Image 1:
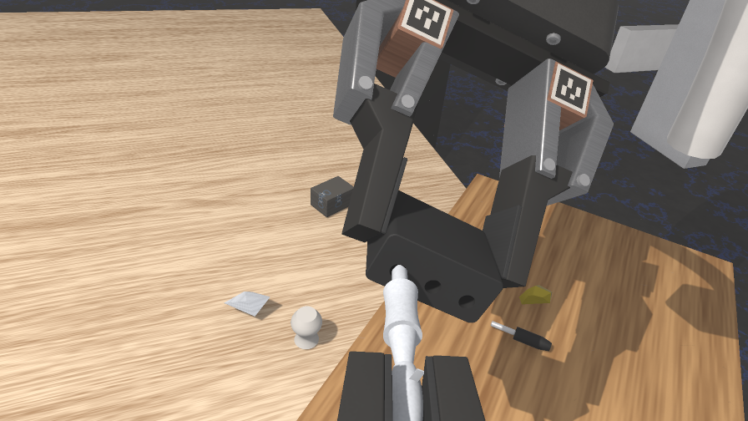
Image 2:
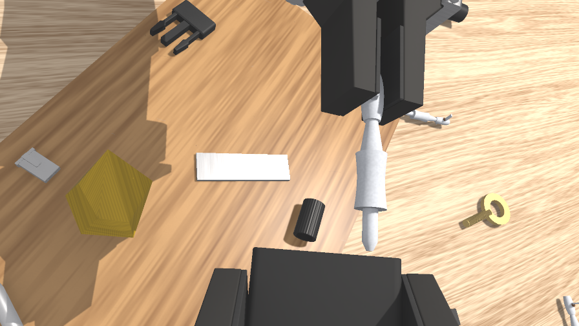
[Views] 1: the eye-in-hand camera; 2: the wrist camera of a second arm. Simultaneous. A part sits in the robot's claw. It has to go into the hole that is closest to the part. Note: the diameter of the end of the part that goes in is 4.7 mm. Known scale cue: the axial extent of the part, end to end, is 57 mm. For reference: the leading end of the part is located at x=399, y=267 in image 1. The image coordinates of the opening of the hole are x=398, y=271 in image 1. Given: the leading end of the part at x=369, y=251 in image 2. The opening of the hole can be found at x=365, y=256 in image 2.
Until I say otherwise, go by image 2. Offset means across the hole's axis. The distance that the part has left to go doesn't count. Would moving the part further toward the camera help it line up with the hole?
No
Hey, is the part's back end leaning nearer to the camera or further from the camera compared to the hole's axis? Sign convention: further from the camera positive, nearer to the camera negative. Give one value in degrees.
0.0
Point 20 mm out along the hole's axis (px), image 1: x=399, y=313
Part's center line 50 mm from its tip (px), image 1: x=405, y=400
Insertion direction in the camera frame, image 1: [0.02, -0.46, 0.89]
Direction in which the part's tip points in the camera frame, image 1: [0.02, -0.46, 0.89]
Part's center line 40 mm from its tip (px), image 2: x=371, y=124
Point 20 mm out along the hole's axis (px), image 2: x=366, y=191
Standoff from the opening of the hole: 2 mm
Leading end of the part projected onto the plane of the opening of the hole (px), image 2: x=369, y=256
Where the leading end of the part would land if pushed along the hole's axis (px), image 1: x=399, y=264
